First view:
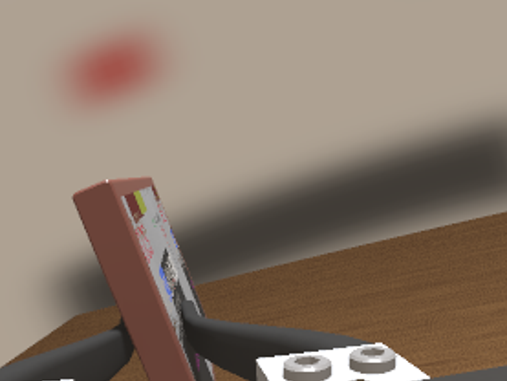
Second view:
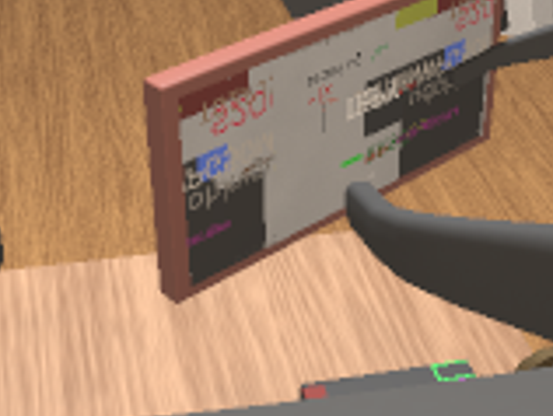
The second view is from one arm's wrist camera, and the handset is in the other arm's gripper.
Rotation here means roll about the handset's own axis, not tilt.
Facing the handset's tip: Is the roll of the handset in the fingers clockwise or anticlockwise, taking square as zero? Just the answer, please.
clockwise
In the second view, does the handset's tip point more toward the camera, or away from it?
toward
